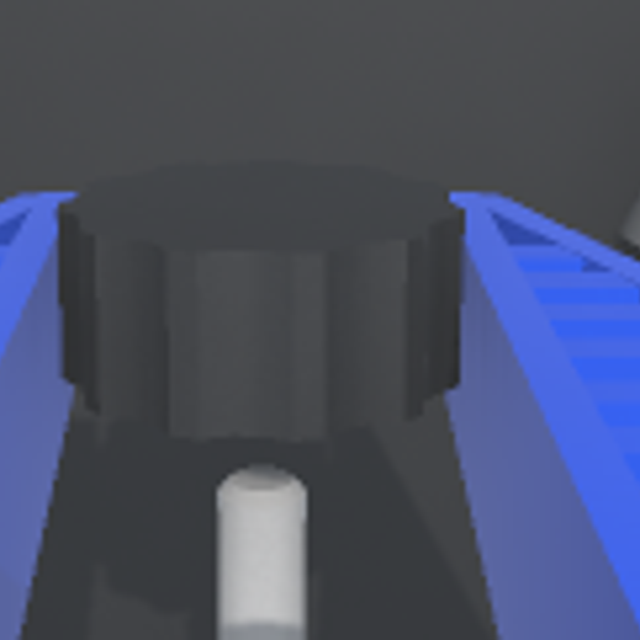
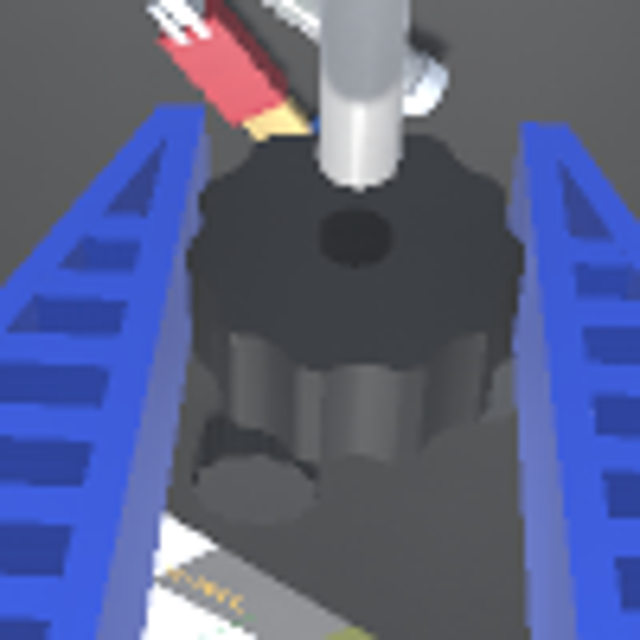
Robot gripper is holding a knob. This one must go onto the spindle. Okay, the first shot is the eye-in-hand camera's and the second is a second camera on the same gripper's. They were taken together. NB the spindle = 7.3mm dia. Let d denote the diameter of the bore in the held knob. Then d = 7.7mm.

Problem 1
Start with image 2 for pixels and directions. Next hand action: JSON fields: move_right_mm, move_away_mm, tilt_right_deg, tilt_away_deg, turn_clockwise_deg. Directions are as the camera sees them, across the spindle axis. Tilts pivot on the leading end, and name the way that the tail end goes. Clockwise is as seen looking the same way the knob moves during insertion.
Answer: {"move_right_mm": -0.1, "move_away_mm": 0.0, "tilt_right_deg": 0, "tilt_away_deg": 0, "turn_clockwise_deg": 0}
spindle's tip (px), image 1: (261, 478)
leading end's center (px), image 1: (261, 369)
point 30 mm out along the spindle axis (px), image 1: (262, 123)
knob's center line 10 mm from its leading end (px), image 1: (260, 251)
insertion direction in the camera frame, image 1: [0.00, 0.97, 0.23]
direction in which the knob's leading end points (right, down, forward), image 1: [0.00, 0.97, 0.23]
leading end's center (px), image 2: (355, 236)
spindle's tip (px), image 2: (357, 166)
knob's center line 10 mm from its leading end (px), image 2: (352, 303)
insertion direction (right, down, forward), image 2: [0.02, -0.75, -0.66]
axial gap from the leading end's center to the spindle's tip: 10 mm
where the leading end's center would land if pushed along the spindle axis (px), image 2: (358, 166)
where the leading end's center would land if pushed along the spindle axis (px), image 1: (261, 478)
